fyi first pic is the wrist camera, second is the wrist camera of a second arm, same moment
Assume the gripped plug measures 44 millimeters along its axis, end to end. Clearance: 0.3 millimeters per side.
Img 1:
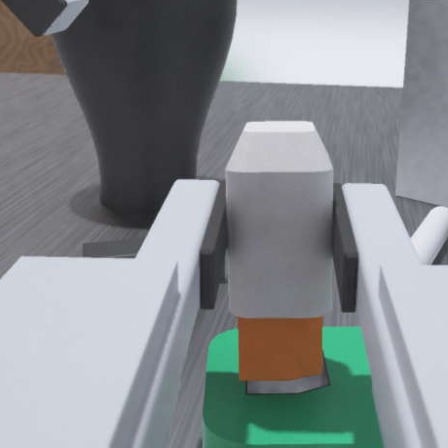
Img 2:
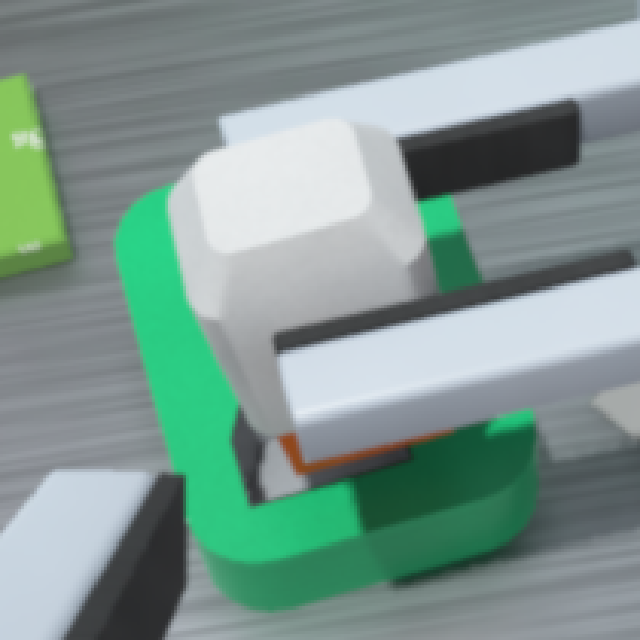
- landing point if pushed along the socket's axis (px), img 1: (280,382)
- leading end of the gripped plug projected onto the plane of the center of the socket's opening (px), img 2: (365,423)

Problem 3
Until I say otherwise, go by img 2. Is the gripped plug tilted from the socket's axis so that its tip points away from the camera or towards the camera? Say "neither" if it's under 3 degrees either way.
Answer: neither
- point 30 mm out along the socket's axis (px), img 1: (289,223)
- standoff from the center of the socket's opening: 5.1 mm
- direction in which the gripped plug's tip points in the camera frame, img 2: [0.13, 0.40, 0.91]

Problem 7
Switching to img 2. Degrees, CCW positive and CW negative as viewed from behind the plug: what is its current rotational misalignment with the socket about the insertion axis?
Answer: -3.0°

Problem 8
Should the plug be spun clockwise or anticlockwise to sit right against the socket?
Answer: anticlockwise

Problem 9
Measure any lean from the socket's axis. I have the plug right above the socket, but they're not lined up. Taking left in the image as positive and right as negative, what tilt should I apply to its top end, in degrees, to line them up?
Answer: -4.8°
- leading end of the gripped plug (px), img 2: (360,401)
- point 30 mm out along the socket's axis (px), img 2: (279,283)
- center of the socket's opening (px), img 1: (286,367)
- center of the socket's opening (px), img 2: (314,428)
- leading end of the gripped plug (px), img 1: (281,359)
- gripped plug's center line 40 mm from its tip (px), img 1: (279,148)
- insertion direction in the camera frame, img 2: [0.05, 0.44, 0.89]

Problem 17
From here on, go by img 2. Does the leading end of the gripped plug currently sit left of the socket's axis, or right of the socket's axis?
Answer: right
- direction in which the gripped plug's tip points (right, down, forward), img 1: [0.01, 0.97, 0.23]
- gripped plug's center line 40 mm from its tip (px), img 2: (289,207)

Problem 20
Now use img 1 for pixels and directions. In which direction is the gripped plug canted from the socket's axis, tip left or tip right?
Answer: right

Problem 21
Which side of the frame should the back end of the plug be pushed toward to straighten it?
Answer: Right
